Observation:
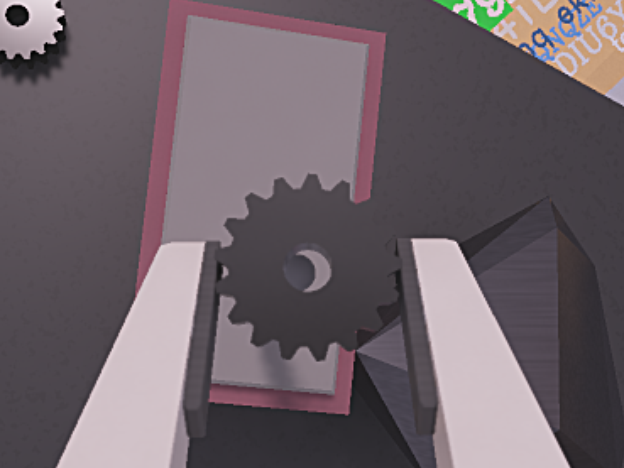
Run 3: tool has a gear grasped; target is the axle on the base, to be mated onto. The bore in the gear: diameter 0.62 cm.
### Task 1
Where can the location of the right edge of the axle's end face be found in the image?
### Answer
(315, 273)

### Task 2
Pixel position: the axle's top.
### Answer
(297, 272)

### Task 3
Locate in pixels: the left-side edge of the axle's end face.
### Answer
(278, 272)

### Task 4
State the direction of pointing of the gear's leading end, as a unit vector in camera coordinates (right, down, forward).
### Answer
[0.01, 0.07, 1.00]

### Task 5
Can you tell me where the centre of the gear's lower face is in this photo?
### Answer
(307, 272)

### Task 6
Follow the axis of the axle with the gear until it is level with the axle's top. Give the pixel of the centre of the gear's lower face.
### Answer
(297, 276)

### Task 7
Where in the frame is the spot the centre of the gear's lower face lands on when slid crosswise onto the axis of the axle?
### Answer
(307, 268)

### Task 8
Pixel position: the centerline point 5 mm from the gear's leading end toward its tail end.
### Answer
(307, 269)

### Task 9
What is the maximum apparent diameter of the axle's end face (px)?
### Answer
38

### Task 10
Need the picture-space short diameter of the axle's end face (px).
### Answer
37

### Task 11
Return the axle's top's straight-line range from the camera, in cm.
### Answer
13.0 cm

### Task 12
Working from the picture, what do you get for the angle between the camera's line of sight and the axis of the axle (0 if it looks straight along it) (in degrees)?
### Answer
11

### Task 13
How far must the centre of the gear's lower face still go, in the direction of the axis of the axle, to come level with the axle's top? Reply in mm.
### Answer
Hard to tell from nearly end-on: roughly 0 to 14 mm. A side view would help.

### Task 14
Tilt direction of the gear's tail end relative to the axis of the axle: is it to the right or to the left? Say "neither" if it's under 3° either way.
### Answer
Left

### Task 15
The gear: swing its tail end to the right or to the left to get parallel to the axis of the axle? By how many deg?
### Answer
11° right
